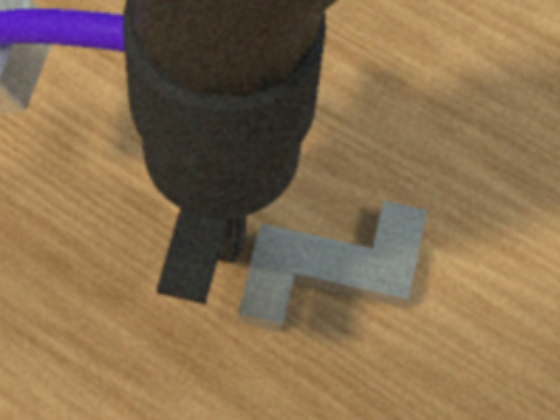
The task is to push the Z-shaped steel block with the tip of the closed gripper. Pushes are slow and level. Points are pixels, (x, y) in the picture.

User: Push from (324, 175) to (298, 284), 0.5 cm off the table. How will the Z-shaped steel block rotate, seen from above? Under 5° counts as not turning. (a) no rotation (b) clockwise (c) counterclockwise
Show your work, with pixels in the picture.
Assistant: In the picture, it goes mostly down.
The center of mass is at (333, 265).
The push's line passes left of the center of mass.
Pushing down, left of the center of mass, turns it counterclockwise.
Answer: c
